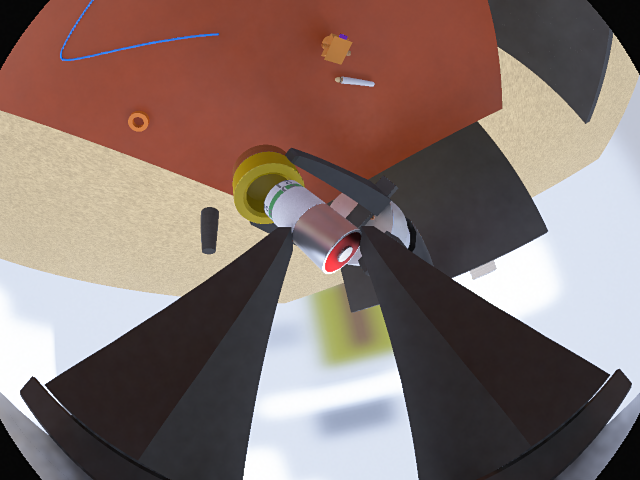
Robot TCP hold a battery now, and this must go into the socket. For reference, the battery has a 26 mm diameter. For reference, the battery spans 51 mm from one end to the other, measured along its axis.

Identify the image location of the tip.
(283, 199)

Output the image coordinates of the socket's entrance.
(270, 196)

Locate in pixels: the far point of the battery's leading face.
(287, 214)

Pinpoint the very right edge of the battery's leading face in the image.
(300, 188)

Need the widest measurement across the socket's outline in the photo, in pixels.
47 px

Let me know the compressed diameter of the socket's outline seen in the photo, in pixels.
38 px

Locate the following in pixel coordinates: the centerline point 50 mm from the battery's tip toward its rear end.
(343, 253)

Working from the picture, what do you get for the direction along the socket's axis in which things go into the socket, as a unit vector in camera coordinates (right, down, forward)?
[-0.33, -0.70, 0.63]

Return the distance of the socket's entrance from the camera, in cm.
13.6 cm

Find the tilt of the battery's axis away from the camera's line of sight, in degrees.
47 degrees

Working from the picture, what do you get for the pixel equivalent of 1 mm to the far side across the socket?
1.4

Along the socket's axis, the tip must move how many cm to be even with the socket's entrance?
0.60 cm

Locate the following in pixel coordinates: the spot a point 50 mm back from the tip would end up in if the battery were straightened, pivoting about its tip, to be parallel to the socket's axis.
(309, 266)

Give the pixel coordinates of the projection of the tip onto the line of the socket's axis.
(272, 202)

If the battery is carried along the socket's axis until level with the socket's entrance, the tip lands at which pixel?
(281, 194)

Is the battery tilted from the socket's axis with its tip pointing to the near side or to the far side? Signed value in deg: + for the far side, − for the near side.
-5

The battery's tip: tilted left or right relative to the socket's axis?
left
